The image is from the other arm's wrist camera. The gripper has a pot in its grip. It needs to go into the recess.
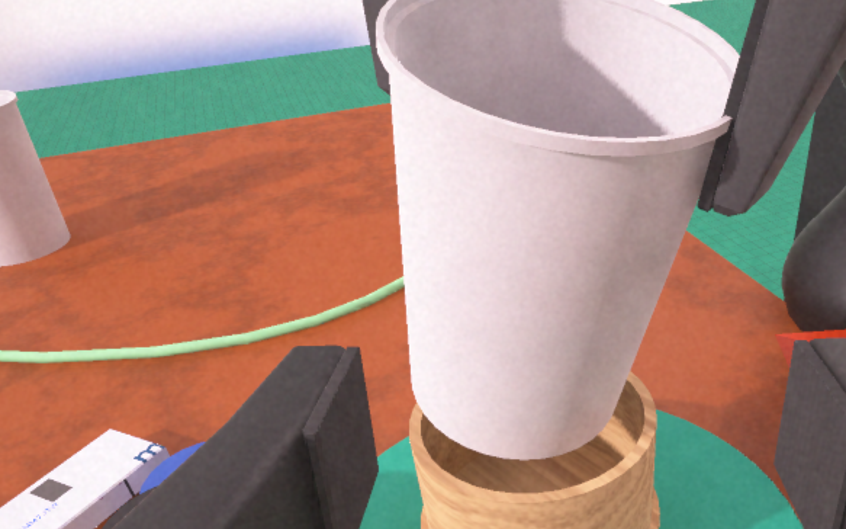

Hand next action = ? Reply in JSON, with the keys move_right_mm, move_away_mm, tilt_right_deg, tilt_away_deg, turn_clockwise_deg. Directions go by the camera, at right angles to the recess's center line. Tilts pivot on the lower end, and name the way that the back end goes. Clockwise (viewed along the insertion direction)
{"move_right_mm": 2.9, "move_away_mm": -3.4, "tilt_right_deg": -10, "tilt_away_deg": 11, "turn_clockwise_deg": 0}
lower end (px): [516, 376]
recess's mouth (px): [532, 413]
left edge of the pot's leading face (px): [411, 373]
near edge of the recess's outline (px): [540, 492]
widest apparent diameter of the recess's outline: 224 px
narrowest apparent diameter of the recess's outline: 141 px
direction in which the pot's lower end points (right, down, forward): [-0.14, 0.67, 0.73]
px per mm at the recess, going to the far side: 2.7
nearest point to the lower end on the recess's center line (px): [530, 384]
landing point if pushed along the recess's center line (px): [519, 405]
